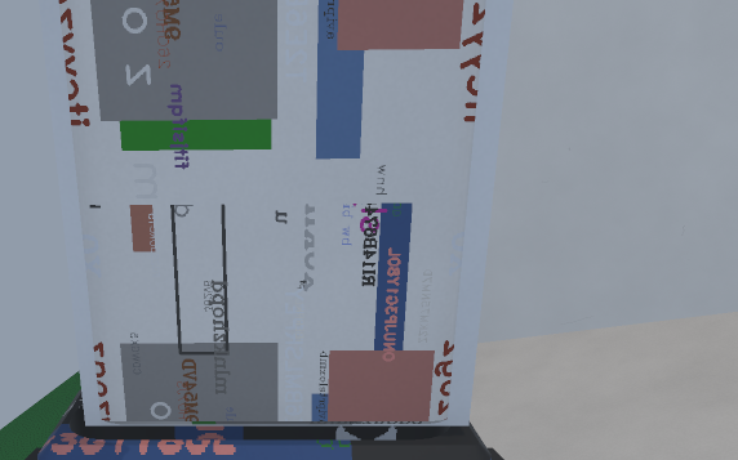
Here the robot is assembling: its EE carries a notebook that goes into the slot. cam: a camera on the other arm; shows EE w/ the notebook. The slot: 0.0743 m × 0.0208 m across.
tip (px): [273, 408]
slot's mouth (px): [259, 415]
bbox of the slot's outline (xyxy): [69, 395, 448, 439]
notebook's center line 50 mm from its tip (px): [272, 140]
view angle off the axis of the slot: 65 deg
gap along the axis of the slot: 1.4 mm
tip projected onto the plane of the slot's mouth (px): [273, 414]
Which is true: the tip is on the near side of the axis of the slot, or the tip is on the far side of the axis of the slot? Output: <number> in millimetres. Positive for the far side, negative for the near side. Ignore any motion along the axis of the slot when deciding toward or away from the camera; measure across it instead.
0.6
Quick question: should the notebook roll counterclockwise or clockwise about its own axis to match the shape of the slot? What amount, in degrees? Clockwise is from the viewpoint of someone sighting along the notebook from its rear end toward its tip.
counterclockwise, 1 deg
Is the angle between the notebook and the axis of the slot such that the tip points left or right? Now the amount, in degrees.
0 deg
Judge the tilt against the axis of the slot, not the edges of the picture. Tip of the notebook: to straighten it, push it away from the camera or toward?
Away
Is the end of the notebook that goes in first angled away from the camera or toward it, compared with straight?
toward
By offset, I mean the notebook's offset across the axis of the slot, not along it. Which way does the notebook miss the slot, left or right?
right
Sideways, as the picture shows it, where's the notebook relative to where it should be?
Too far right
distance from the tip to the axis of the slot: 2.8 mm
